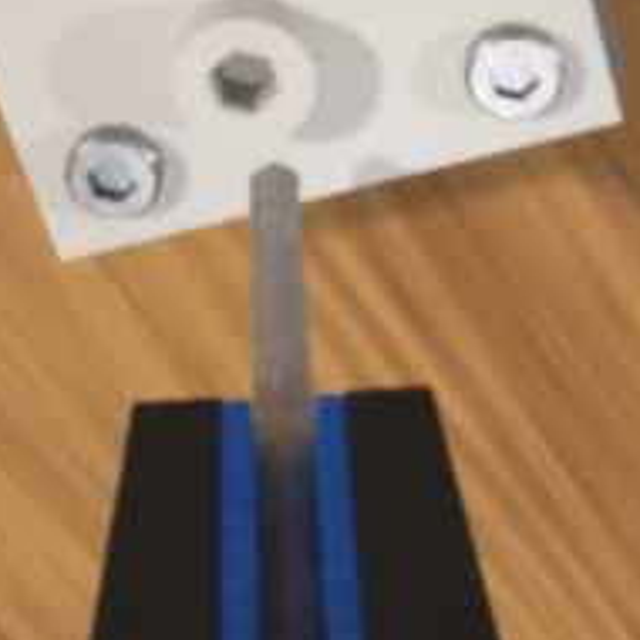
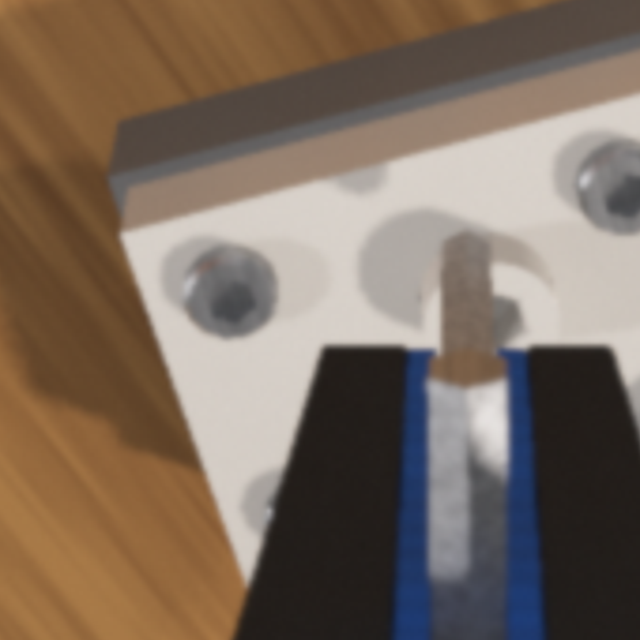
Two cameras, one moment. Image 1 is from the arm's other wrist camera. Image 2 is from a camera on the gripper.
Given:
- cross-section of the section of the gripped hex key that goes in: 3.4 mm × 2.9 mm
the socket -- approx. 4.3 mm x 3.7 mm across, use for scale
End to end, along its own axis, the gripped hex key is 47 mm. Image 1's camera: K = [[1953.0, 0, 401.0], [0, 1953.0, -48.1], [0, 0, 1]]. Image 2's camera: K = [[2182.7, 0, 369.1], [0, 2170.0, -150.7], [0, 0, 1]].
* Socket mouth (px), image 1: (243, 84)
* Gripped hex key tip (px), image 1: (274, 183)
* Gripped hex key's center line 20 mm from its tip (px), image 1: (283, 404)
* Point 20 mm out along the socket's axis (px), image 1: (218, 265)
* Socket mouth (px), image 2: (491, 324)
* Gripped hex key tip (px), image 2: (466, 253)
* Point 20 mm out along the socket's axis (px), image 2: (523, 518)
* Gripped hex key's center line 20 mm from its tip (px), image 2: (467, 418)
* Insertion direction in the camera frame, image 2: [-0.03, -0.31, 0.95]
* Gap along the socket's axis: 1.6 mm
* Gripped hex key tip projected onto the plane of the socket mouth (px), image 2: (464, 241)
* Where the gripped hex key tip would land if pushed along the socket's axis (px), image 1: (275, 170)

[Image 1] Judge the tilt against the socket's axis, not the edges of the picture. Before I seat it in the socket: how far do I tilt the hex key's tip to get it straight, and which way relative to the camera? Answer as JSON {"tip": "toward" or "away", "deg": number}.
{"tip": "away", "deg": 3}

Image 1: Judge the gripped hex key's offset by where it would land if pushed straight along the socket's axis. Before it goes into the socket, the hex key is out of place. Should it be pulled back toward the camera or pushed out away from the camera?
Pulled back

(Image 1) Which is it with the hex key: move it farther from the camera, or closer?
Move it closer to the camera, 5.5 mm.

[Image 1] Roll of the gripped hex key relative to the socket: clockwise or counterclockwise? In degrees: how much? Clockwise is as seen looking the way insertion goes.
15° clockwise

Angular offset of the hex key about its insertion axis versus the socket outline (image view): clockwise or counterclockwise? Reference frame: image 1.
clockwise

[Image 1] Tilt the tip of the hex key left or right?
Right

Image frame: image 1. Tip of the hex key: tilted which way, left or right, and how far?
4° to the left
